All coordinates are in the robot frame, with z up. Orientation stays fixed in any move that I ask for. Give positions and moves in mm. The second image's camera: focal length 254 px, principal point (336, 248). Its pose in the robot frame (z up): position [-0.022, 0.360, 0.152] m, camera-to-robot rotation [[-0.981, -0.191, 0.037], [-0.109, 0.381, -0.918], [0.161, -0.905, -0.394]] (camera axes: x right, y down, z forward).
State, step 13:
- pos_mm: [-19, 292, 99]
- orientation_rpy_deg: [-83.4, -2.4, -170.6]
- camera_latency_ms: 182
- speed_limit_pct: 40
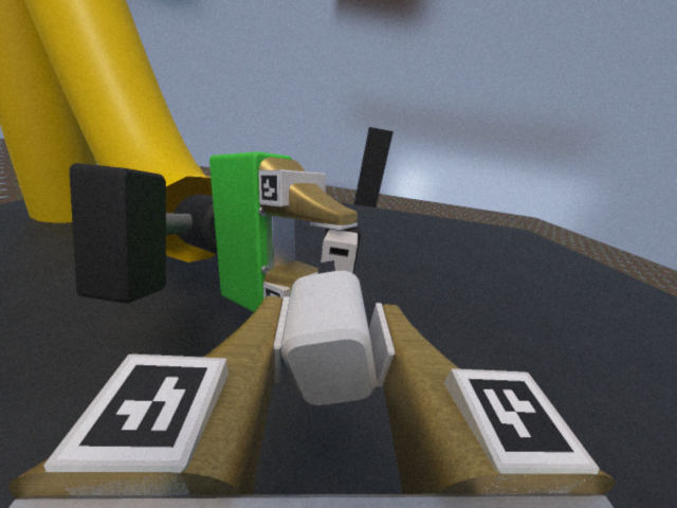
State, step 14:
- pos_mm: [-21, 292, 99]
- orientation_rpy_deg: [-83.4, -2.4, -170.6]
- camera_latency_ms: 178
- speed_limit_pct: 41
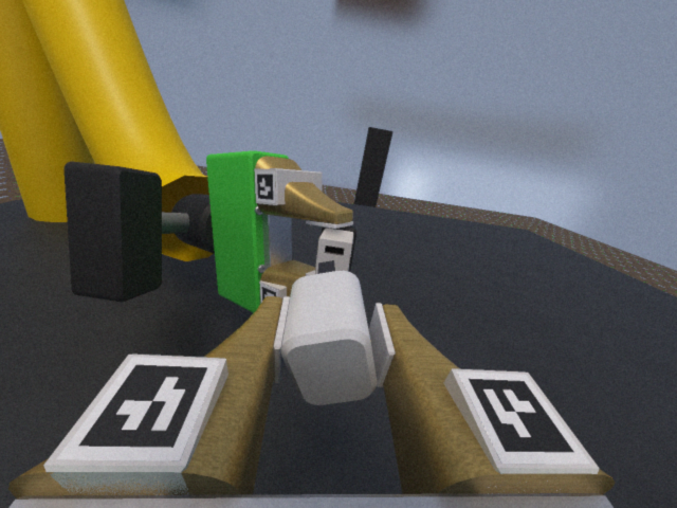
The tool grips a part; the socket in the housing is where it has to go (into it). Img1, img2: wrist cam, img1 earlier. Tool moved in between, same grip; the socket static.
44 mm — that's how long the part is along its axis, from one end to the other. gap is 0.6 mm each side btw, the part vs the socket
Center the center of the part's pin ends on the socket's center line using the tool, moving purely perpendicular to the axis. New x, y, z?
[-21, 292, 101]
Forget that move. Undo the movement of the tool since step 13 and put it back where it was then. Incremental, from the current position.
[2, 0, 0]
